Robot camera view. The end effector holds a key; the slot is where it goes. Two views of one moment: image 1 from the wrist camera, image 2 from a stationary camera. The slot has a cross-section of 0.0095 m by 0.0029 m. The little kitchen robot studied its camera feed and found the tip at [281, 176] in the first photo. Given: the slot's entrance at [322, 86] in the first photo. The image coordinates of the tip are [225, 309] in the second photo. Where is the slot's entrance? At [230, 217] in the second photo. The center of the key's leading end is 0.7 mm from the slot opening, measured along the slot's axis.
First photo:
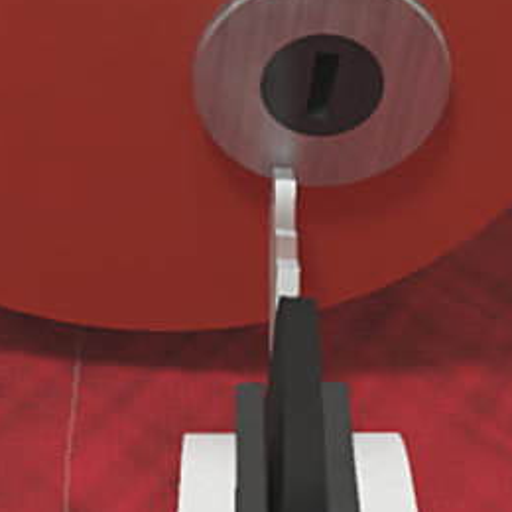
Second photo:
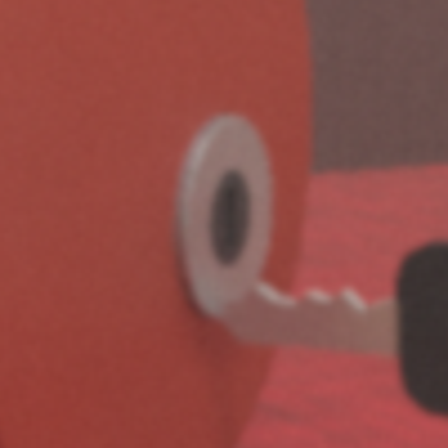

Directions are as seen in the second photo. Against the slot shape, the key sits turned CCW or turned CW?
CCW
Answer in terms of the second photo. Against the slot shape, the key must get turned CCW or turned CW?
CW
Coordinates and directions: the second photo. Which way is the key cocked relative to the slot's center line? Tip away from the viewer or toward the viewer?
Away
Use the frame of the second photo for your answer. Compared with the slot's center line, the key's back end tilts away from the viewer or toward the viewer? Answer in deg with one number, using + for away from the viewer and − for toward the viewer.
-2
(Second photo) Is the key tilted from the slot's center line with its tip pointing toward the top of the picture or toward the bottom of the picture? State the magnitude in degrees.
1° down
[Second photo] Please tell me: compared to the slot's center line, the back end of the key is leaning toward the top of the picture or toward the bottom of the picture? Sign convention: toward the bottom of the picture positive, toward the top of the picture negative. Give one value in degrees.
-1
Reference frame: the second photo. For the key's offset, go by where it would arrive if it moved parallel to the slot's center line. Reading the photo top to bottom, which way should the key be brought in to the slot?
Toward the top
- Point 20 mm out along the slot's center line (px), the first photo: [334, 200]
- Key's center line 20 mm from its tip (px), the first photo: [284, 295]
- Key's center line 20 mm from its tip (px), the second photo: [342, 319]
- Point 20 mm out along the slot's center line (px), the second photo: [348, 228]
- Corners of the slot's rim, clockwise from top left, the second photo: [226, 188], [234, 185], [234, 247], [226, 250]
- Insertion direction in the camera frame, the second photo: [-0.89, 0.02, 0.45]
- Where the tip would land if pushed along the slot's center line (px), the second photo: [221, 309]
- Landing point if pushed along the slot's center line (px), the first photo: [281, 173]
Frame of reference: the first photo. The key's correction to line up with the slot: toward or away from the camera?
Toward
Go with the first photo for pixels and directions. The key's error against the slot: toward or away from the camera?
Away
